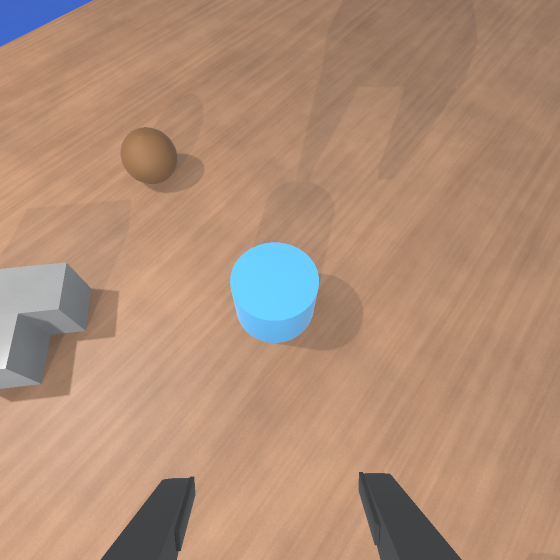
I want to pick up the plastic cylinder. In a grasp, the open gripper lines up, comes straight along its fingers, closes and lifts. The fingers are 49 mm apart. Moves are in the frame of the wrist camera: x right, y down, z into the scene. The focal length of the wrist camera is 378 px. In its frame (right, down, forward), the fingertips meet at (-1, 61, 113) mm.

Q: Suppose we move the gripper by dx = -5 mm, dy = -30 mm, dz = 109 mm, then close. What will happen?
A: A finger catches its edge, and pushes it aside.

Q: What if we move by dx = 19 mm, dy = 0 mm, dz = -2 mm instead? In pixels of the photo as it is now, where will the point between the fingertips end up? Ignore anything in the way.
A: (342, 486)

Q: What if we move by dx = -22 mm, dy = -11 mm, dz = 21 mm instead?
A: (216, 420)

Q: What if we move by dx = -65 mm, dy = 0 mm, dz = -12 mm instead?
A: (33, 507)
